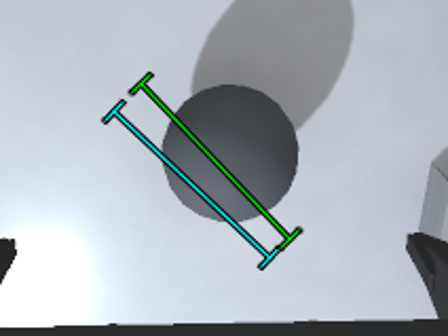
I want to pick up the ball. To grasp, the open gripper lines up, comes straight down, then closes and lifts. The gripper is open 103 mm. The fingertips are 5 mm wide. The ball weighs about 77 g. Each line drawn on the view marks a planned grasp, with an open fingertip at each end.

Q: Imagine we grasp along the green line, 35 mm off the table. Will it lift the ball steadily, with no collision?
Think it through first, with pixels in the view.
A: Open fingertips: (141, 83) and (289, 239)
Way in: clear.
The fingers overlap it by 27 mm from their tips.
Width at the pads: 60 mm
Once gripped, the pads press on it about 15° from head-on.
Weight: about 77 g
Center of mass: (230, 152), 7 mm horizontally from the middle of where it's gripped
The pads can hold that.
Answer: Yes.
